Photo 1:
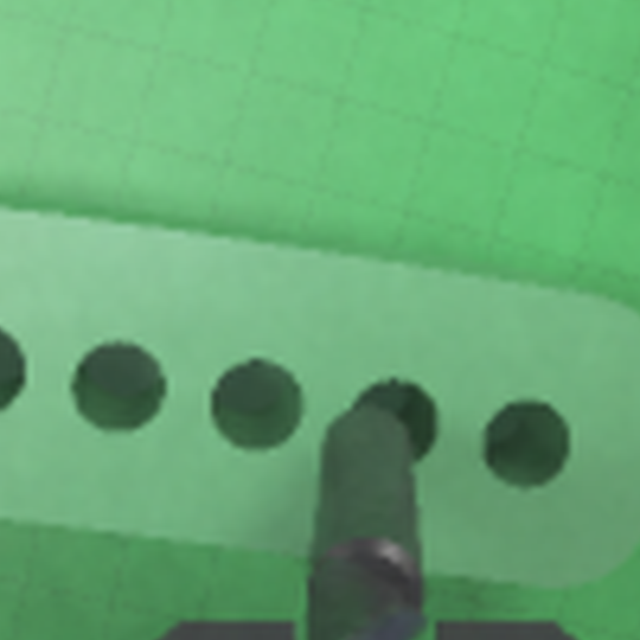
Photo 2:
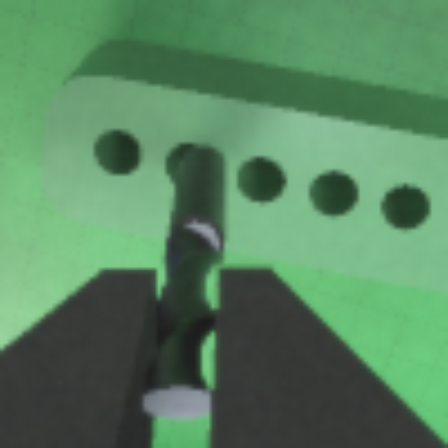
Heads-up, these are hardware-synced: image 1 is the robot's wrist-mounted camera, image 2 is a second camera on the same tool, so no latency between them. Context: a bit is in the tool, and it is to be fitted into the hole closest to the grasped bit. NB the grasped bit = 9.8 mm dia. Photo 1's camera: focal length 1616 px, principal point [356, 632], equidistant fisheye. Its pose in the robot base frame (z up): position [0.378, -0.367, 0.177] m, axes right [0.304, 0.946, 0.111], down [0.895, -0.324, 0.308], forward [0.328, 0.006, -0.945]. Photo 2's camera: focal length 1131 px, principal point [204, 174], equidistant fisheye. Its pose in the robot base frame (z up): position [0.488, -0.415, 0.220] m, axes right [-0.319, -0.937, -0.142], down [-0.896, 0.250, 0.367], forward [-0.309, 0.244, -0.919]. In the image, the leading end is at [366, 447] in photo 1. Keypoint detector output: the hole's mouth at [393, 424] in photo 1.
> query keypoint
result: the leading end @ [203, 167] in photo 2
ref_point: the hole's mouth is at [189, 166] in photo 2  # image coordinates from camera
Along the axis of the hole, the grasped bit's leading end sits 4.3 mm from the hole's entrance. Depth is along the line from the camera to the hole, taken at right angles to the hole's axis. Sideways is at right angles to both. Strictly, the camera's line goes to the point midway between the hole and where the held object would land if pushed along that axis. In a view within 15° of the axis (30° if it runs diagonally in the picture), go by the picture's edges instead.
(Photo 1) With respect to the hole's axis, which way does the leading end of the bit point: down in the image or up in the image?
up
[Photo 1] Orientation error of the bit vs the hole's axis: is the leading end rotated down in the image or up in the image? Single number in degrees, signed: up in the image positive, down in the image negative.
+4
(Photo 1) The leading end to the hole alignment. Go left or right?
right
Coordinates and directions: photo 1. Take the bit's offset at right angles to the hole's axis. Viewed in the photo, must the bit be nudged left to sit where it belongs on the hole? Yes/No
No
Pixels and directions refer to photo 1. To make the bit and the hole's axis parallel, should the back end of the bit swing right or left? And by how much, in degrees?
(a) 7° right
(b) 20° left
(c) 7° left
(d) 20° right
a
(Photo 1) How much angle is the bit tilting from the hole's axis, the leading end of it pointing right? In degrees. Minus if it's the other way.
+7
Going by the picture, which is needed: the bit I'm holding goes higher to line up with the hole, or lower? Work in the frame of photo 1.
higher
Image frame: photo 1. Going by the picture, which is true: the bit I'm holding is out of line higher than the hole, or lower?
lower
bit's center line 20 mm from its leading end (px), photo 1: [366, 504]
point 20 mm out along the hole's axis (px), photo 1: [420, 461]
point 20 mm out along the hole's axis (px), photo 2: [173, 203]
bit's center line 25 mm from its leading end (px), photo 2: [199, 206]
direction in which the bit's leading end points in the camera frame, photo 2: [0.03, -0.30, 0.95]
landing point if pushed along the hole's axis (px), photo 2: [206, 159]
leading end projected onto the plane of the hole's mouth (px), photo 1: [361, 440]
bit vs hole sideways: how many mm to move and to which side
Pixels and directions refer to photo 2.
2.7 mm, left
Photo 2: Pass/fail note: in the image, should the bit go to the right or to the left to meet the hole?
To the left
